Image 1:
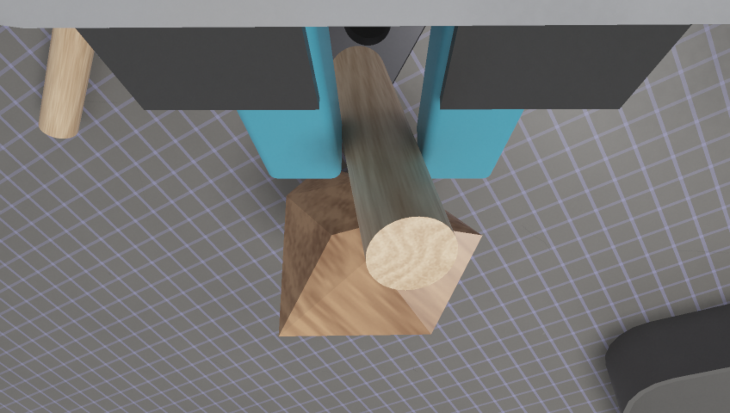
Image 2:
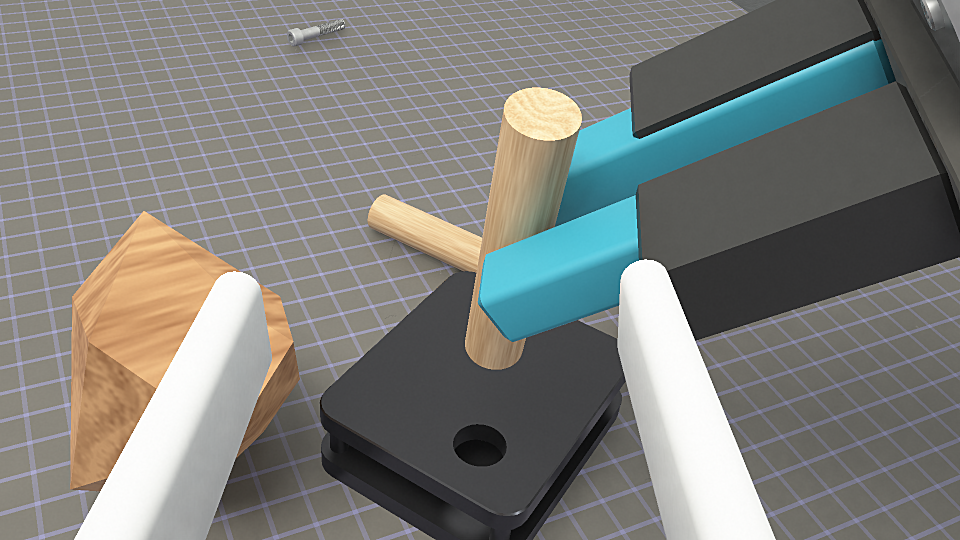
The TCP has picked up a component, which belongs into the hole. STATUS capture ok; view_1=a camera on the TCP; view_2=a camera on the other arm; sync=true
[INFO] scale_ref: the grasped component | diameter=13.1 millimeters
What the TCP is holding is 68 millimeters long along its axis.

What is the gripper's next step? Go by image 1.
Tilt the component's tail end 10 degrees left and 4 degrees farther from the camera, pivoting on its tip. Then push it straight in.
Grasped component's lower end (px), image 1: (357, 73)
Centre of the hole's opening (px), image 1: (367, 22)
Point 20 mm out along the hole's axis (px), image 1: (362, 49)
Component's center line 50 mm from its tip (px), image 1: (391, 186)
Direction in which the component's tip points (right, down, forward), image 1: [-0.12, -0.56, 0.82]
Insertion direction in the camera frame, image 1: [0.07, -0.59, 0.80]
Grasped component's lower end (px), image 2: (493, 345)
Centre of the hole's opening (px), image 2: (479, 444)
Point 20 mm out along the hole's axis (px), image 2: (487, 389)
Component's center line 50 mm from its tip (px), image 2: (526, 189)
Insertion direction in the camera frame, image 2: [-0.09, 0.76, 0.64]
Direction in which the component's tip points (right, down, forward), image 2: [-0.11, 0.62, 0.78]
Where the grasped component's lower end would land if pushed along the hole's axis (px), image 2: (479, 444)
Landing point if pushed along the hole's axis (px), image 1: (367, 22)
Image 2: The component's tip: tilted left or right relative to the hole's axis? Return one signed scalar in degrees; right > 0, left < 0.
-2
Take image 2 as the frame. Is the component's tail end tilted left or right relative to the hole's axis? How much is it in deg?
Right, 2 degrees
